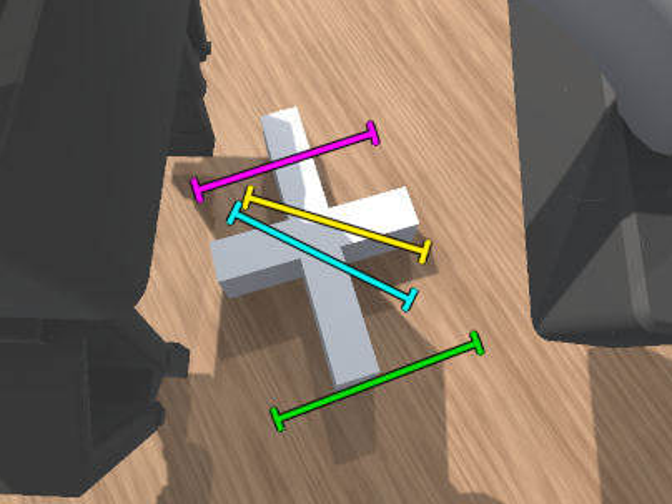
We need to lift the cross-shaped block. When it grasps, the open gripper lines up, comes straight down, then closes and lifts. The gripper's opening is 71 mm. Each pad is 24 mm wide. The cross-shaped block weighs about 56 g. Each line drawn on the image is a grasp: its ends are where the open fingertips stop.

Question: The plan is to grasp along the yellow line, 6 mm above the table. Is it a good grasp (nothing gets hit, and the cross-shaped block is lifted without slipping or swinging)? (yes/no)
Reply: yes
